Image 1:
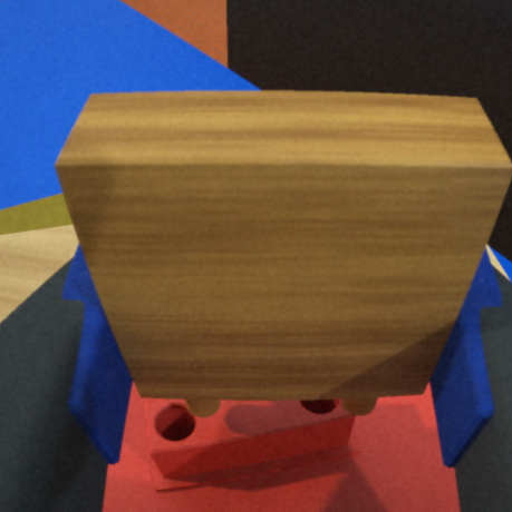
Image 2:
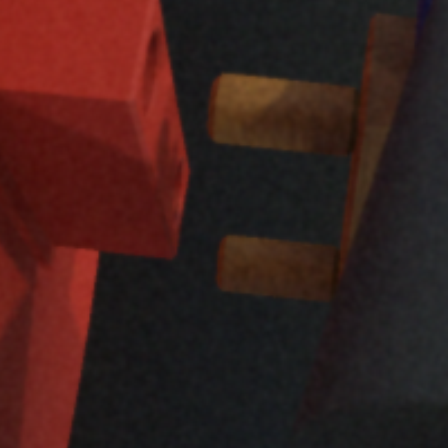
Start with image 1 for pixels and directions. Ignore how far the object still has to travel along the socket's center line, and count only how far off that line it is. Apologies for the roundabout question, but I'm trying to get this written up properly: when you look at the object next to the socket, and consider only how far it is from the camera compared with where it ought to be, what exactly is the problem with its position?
It's too close to the camera

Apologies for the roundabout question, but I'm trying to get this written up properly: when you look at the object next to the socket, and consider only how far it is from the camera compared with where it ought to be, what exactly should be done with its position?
Move it farther from the camera

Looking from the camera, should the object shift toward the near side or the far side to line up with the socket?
Far side

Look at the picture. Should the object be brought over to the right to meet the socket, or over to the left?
left

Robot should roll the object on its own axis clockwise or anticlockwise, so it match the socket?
anticlockwise
